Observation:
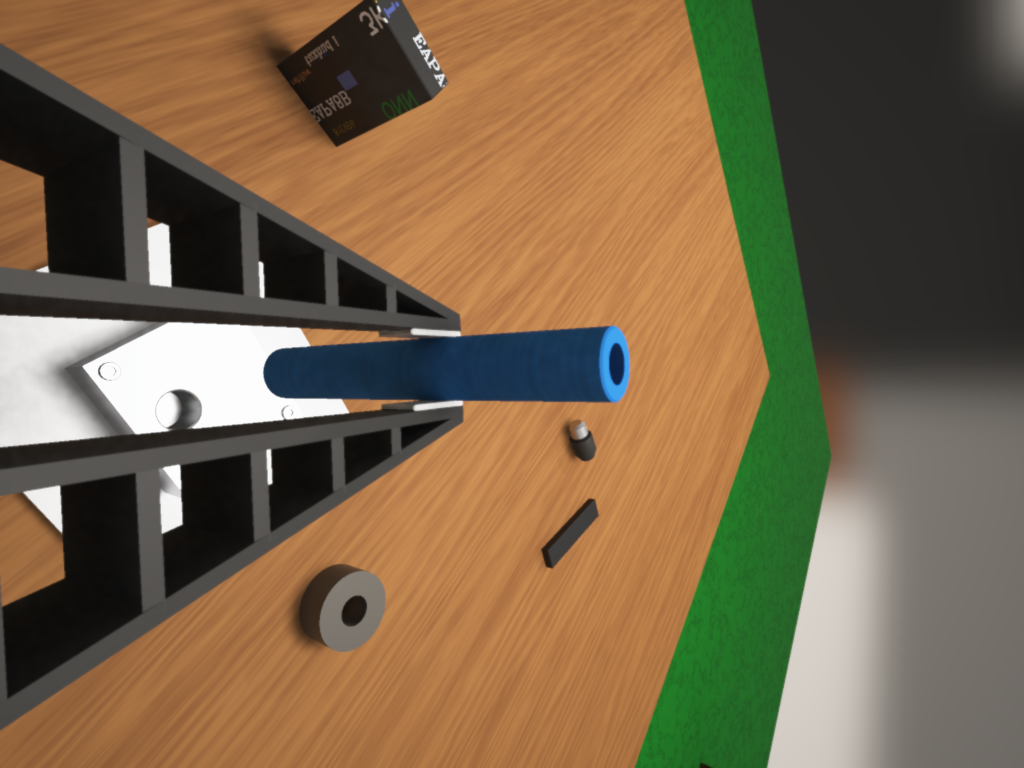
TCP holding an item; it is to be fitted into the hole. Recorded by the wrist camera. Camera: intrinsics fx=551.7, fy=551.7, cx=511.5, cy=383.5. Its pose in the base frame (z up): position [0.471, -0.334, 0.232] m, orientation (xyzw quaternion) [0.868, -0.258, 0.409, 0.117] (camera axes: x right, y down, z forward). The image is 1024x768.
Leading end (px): (285,373)
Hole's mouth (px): (179,410)
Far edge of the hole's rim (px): (200,410)
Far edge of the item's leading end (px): (307,374)
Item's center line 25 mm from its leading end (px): (342,371)
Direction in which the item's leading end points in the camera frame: [-0.85, 0.01, 0.53]
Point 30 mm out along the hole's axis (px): (211,412)
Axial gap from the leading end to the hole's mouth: 80.9 mm
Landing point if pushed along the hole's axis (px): (181,377)

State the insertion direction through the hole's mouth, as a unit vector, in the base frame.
[0.00, 0.00, -1.00]

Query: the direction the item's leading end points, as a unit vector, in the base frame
[-0.11, 0.07, -0.99]

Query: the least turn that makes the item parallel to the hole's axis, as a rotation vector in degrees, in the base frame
[-4, -6, 0]

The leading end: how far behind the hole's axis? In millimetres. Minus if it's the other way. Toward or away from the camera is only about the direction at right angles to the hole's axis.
0.4

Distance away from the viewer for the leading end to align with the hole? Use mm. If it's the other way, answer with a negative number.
-0.4

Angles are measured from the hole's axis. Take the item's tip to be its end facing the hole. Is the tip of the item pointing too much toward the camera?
Yes

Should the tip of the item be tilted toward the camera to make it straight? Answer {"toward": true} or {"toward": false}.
{"toward": false}

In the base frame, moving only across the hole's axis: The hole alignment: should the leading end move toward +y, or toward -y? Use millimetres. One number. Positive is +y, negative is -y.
-10.4
